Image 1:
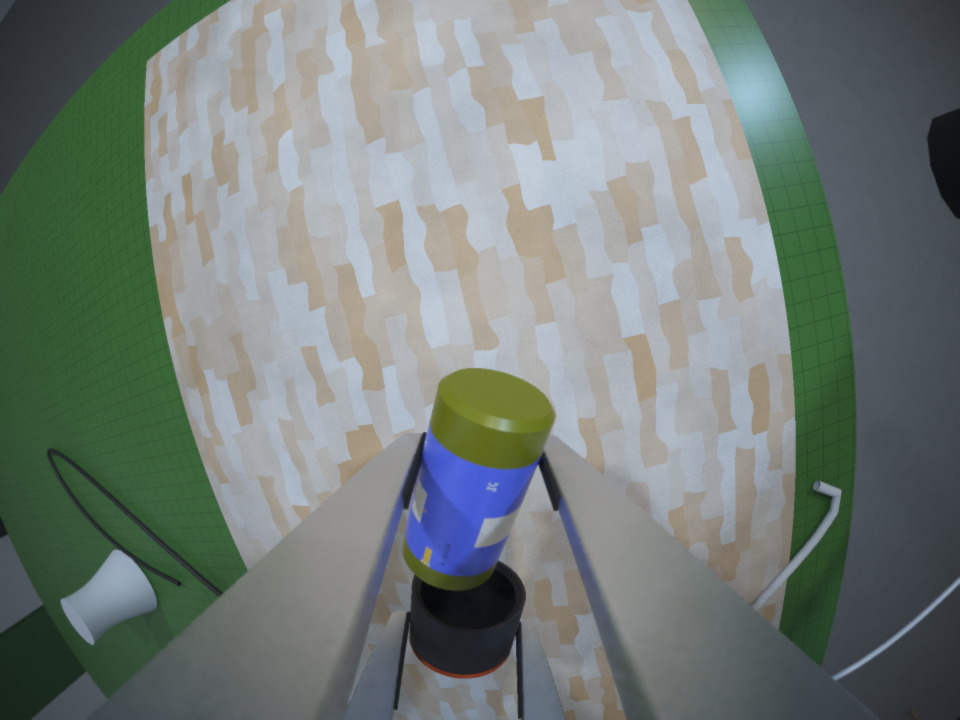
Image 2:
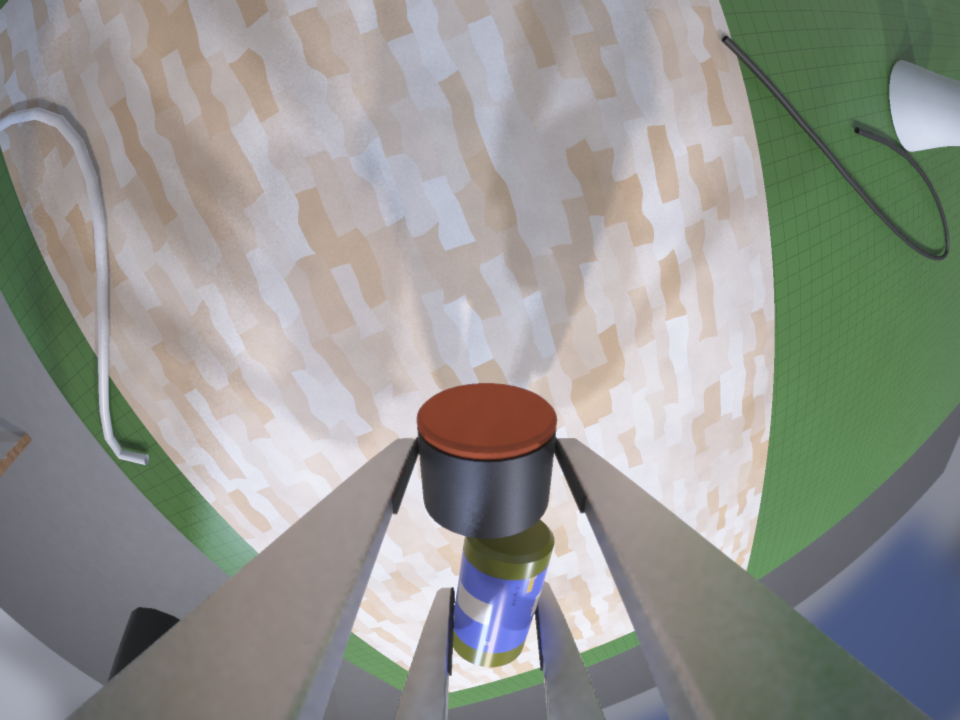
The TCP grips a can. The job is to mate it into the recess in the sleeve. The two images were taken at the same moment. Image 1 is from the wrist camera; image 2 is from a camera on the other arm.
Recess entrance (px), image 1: (469, 588)
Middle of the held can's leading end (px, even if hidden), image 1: (448, 557)
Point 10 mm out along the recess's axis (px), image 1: (472, 569)
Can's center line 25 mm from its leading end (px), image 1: (464, 504)
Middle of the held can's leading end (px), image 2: (511, 530)
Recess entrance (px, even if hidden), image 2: (486, 494)
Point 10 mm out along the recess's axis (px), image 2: (485, 517)
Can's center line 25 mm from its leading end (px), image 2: (500, 580)
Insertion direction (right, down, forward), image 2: [0.00, -0.93, -0.36]
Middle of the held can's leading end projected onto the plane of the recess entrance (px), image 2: (513, 496)
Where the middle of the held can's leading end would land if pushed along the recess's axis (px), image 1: (444, 587)

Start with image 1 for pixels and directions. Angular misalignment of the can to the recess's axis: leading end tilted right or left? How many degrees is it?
7.4 deg left

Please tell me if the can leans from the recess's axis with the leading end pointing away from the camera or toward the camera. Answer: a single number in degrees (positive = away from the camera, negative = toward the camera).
6.0

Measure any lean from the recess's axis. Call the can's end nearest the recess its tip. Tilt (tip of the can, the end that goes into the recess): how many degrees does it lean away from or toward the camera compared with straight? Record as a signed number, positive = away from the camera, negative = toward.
6.0°

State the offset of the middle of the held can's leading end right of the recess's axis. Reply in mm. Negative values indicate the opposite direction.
-9

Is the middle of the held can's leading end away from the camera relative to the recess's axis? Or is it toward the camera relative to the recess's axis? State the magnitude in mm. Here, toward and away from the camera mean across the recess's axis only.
1 mm toward

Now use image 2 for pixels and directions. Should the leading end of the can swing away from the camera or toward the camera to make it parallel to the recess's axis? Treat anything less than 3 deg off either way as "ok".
Toward

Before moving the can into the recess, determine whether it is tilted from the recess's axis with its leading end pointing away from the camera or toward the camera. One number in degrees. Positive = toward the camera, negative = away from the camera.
-6.9
